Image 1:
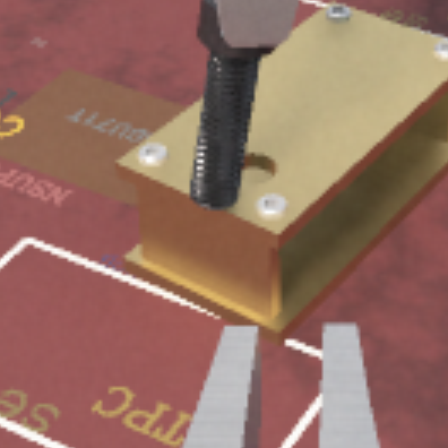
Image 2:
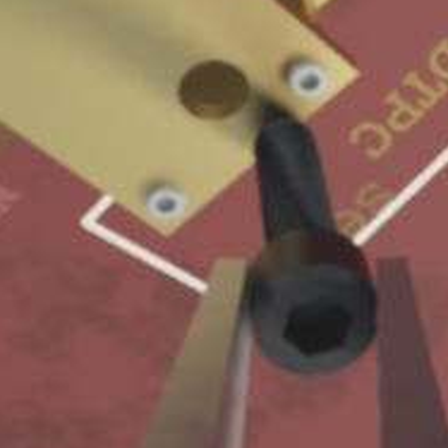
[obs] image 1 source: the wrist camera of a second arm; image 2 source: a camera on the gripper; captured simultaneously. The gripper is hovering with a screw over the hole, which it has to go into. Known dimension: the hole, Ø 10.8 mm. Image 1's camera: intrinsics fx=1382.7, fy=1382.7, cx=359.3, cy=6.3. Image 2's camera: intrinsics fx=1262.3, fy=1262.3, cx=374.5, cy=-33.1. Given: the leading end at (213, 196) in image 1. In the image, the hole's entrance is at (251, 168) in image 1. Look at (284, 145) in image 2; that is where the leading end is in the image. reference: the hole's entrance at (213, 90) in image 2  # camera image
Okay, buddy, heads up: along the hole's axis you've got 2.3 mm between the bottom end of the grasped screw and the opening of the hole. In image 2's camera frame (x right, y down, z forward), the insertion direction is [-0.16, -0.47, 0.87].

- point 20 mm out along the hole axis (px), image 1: (249, 88)
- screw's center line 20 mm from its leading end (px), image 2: (297, 212)
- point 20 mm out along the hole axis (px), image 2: (220, 172)
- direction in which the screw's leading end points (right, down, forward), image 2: [-0.15, -0.33, 0.93]
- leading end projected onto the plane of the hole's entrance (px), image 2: (283, 137)
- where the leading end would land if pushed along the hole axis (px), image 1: (214, 205)

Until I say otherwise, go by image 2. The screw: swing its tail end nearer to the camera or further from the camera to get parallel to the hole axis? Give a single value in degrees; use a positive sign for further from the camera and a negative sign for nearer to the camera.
9

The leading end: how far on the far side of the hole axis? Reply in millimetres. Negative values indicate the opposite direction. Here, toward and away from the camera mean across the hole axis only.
10.2

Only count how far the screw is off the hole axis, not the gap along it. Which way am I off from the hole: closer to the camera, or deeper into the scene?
Deeper into the scene.

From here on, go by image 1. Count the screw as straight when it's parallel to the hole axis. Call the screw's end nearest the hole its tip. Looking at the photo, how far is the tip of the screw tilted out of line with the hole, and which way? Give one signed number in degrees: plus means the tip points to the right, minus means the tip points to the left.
-9°

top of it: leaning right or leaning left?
right

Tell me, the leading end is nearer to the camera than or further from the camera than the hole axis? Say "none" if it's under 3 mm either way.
nearer

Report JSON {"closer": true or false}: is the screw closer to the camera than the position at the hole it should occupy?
{"closer": true}
